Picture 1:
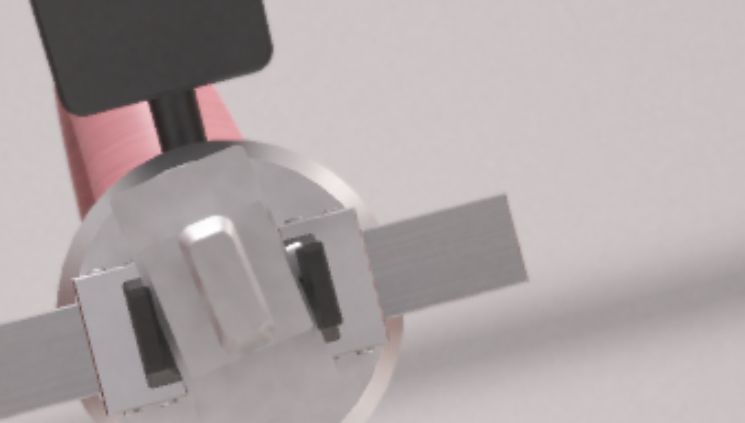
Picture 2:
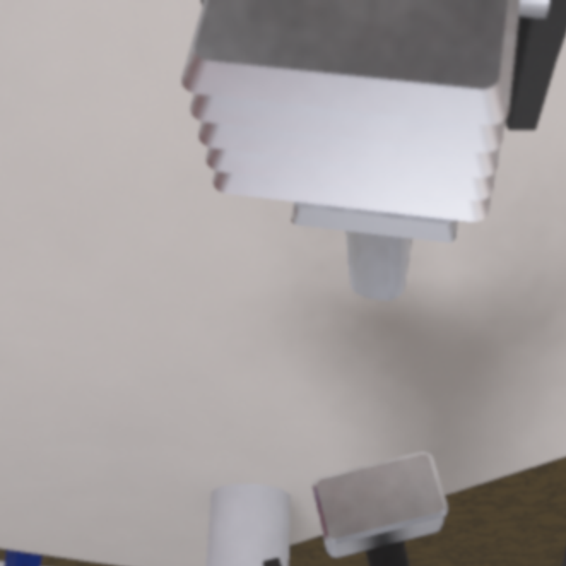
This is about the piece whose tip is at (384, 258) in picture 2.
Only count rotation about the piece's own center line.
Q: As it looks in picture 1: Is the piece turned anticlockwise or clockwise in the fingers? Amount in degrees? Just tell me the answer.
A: Anticlockwise, 8 deg

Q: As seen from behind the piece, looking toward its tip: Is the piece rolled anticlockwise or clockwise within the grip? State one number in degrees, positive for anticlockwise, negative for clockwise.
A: -8
